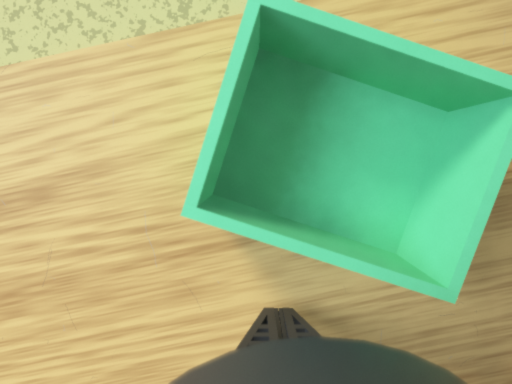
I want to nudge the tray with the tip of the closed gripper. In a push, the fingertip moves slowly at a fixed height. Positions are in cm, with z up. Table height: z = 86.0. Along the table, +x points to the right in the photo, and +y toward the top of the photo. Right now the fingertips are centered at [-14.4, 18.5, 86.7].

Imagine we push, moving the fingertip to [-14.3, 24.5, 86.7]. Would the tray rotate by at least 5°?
Yes.

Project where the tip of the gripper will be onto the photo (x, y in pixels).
[281, 177]

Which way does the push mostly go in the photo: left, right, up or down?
up

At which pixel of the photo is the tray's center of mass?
[337, 152]

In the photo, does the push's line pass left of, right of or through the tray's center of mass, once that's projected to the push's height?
Left of it
